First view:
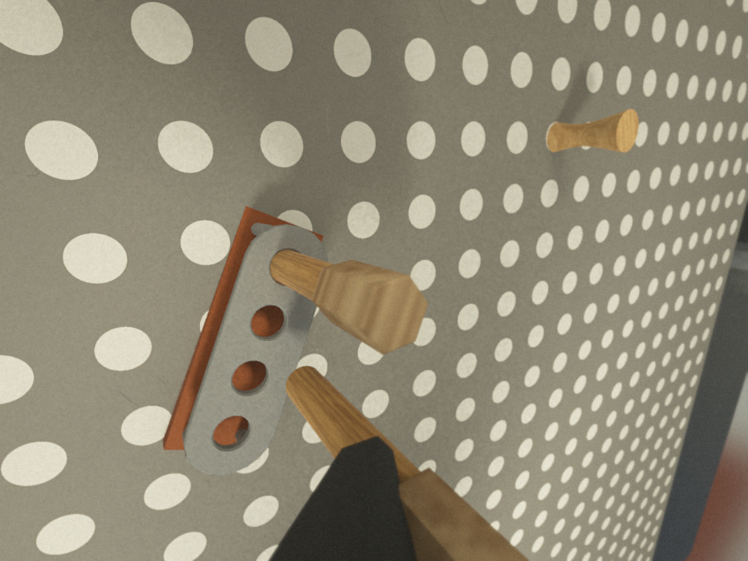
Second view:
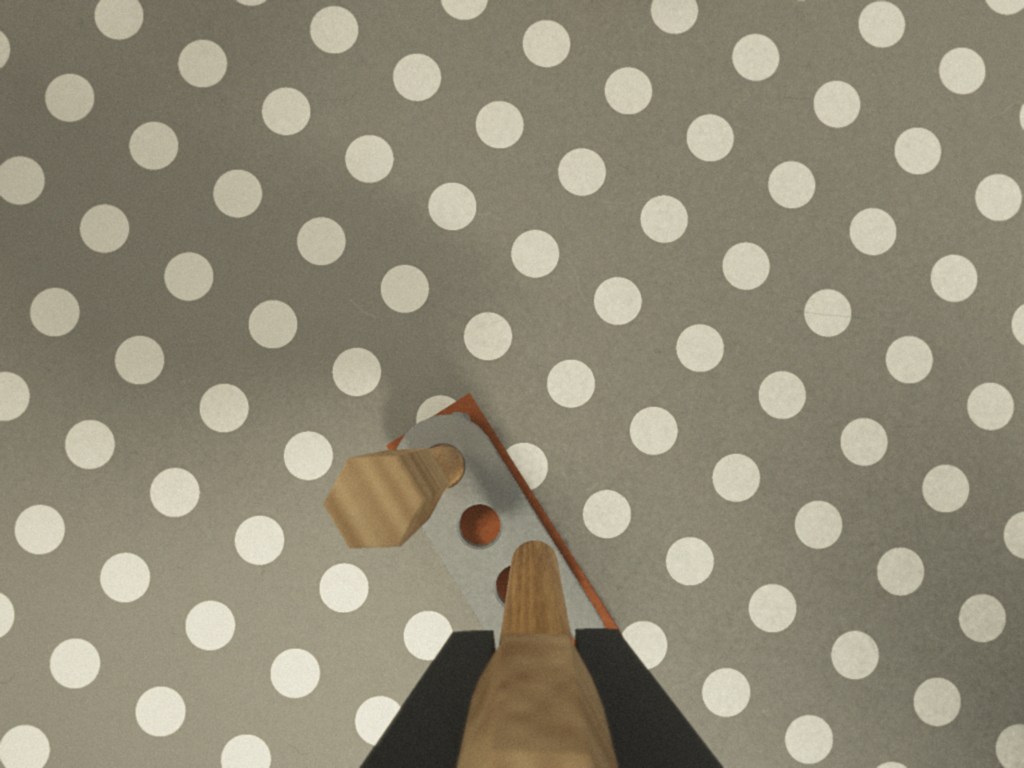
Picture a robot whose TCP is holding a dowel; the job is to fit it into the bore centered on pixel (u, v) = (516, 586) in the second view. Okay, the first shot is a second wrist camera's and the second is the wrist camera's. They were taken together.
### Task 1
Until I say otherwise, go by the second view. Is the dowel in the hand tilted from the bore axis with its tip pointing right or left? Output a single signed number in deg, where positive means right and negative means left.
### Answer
+1
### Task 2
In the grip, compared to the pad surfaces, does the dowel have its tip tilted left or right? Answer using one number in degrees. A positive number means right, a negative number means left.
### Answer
0
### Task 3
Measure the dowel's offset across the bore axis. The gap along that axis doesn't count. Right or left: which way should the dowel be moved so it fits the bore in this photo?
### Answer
left
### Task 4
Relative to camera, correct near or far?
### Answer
Far
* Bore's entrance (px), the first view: (251, 377)
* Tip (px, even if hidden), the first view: (301, 381)
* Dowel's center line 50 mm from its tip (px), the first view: (380, 471)
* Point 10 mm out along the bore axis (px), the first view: (258, 389)
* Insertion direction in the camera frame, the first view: [-0.53, -0.17, 0.83]
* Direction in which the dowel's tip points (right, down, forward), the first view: [-0.52, -0.17, 0.84]
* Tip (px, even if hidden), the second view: (534, 562)
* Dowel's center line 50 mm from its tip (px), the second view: (535, 649)
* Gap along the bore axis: 18 mm
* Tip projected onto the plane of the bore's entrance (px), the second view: (533, 545)
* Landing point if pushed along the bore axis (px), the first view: (285, 362)
